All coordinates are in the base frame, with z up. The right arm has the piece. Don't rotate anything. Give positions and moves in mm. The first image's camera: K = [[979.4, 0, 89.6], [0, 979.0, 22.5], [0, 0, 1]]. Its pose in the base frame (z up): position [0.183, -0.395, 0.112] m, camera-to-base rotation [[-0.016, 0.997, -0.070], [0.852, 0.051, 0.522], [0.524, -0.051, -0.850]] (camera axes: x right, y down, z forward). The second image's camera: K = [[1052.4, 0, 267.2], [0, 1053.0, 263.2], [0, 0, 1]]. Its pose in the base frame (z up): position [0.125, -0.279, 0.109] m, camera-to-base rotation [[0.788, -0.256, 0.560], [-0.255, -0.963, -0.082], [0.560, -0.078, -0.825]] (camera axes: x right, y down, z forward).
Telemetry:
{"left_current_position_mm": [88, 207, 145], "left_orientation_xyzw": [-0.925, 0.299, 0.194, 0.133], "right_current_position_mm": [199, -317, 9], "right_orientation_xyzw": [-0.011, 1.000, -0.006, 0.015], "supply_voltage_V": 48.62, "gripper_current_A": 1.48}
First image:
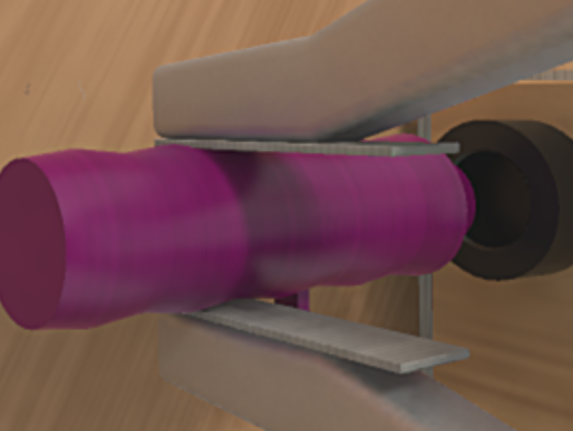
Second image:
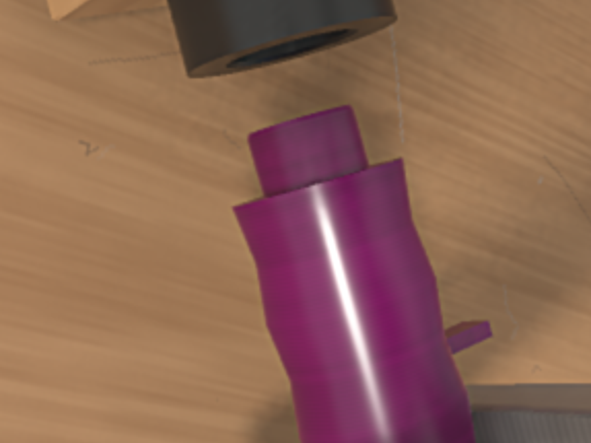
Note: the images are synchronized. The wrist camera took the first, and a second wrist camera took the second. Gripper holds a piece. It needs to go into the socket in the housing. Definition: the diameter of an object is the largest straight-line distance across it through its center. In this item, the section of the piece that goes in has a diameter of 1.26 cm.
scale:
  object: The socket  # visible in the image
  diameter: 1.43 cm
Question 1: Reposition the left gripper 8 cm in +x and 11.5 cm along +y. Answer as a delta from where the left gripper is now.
[80, 115, 0]
